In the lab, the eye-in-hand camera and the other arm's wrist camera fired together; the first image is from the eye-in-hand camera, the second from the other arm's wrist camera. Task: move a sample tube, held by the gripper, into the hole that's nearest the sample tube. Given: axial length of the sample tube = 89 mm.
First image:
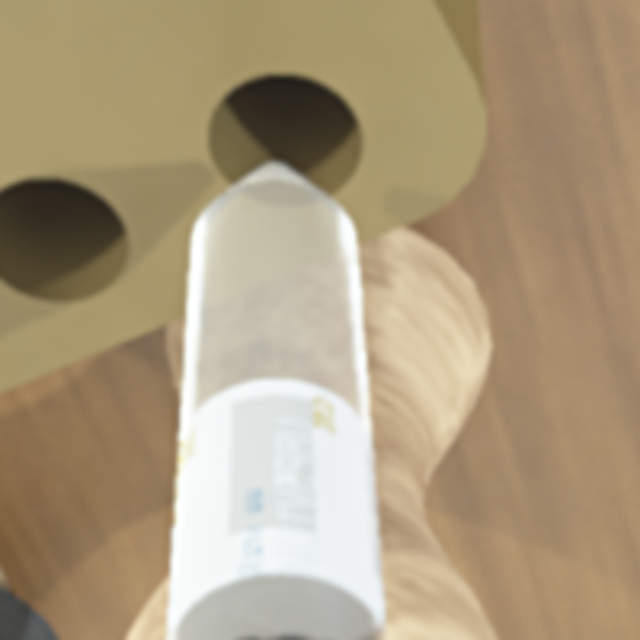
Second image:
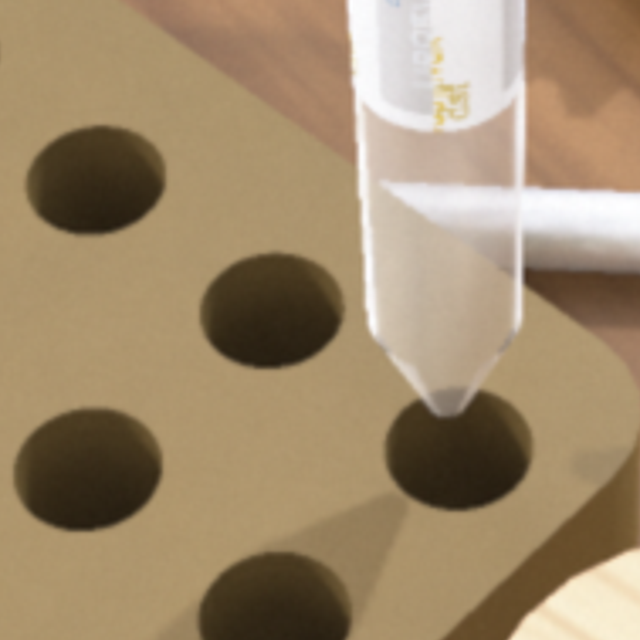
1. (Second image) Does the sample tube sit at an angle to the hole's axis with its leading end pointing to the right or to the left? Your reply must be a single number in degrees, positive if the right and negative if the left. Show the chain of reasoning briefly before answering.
Leading end at x=447, y=402
30 mm back along its center line: x=441, y=186
If it were straight, that would be at x=431, y=204
The difference has a component of 11.6 px to the right
At about 11.14 px/mm, that's 11.6 / 11.14 = 1.0 mm
Its rear end leans asin(1.0 / 30) = 2° that way, so its leading end points to the left
Answer: -2

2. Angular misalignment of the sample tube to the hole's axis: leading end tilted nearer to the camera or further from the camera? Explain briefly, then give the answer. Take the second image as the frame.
Leading end at x=447, y=402
30 mm back along its center line: x=441, y=186
If it were straight, that would be at x=431, y=204
The difference has a component of 17.9 px further from the camera
At about 8.7 px/mm, that's 17.9 / 8.7 = 2.1 mm
Its rear end leans asin(2.1 / 30) = 4° that way, so its leading end points nearer to the camera
Answer: Nearer

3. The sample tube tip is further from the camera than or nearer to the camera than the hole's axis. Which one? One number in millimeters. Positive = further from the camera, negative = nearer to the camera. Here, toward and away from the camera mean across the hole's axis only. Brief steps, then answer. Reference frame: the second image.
The second image: leading end at x=447, y=402, hole at x=458, y=448
The first image: leading end at x=274, y=180, hole at x=285, y=141
Let g be the gap along the axis, d the offset away from the second image's camera, and s the offset to the right in the second image
s ≈ -0.8 mm
In the second image it looks 4.7 mm out along the axis: 0.57 g + 0.82 d = 4.7
In the first image it looks 3.8 mm out along the axis: 0.51 g - 0.84 d + 0.16 s = 3.8
Solving: g = 8.0 mm, d = 0.2 mm
Answer: 0.2

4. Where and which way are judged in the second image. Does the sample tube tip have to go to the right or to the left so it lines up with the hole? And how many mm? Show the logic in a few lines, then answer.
Leading end at x=447, y=402, hole at x=458, y=448
Gap along the axis ≈ 7.9 mm
Pushed straight in, it lands at x=451, y=447
Its miss has a component of 7.7 px to the left
Scale that way ≈ 9.87 px/mm
Offset = 7.7 / 9.87 = 0.8 mm
Answer: Right, 0.8 mm

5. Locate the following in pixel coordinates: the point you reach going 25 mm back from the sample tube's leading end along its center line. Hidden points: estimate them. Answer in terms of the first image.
x=275, y=323

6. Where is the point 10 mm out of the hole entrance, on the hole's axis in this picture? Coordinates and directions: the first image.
x=281, y=196

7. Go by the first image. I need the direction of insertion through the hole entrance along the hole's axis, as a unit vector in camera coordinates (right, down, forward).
[-0.06, -0.62, 0.78]

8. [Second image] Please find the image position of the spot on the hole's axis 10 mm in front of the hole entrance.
x=454, y=390

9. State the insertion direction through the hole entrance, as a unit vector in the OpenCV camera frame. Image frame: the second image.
[0.02, 0.48, 0.88]

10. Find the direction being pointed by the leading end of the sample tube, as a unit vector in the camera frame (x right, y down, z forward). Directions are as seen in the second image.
[-0.01, 0.54, 0.84]

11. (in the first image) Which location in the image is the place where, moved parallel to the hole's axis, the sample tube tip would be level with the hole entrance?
x=278, y=138

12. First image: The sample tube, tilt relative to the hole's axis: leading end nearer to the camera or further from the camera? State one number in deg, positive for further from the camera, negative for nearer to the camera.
4
